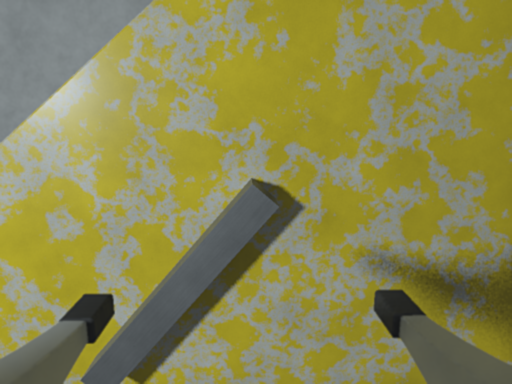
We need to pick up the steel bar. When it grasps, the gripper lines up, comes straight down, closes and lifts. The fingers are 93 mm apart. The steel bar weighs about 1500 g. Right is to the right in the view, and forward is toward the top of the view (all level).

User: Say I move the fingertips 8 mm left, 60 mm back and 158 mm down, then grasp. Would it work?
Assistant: No

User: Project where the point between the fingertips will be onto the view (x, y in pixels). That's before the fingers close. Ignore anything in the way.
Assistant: (236, 272)

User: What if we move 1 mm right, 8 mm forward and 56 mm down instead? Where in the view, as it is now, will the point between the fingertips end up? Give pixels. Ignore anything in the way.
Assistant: (248, 232)

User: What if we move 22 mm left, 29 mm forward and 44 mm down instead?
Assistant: (197, 198)

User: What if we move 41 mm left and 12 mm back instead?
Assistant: (131, 335)

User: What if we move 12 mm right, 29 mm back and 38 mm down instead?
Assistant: (270, 317)
